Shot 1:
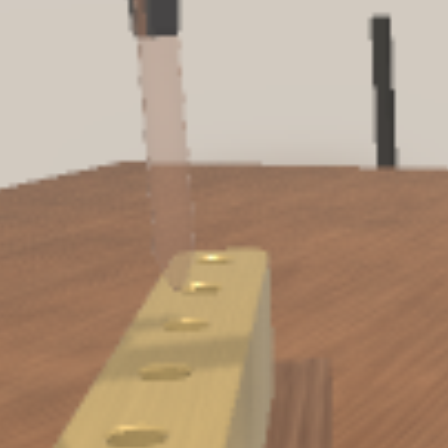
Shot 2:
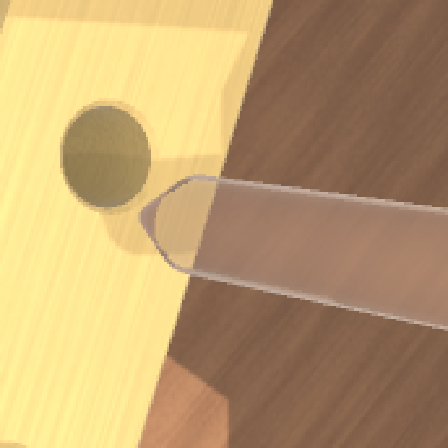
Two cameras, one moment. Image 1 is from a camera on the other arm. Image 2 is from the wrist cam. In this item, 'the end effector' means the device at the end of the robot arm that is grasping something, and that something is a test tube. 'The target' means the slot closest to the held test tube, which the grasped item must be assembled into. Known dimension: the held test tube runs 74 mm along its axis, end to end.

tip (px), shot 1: [177, 289]
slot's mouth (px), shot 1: [186, 325]
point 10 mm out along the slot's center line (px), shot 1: [183, 277]
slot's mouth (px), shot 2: [110, 156]
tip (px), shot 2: [149, 216]
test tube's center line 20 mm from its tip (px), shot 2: [282, 239]
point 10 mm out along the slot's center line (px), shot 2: [170, 153]
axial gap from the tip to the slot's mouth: 6.4 mm
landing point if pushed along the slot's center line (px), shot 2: [112, 216]
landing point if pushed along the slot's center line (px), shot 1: [179, 319]

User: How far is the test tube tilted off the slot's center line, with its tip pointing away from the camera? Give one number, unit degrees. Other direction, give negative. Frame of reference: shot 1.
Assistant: -5.3

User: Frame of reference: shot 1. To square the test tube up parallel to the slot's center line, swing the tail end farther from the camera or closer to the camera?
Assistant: closer

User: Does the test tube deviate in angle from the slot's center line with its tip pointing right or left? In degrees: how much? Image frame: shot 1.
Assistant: 1.3° right

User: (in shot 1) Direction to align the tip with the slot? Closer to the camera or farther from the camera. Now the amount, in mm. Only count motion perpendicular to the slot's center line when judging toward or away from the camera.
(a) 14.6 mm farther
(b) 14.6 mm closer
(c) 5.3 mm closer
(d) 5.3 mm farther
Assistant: c

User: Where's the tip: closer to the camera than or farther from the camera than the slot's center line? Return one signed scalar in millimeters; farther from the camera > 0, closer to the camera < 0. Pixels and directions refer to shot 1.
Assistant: 5.3

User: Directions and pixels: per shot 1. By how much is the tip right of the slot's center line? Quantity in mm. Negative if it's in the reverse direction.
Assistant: -1.3
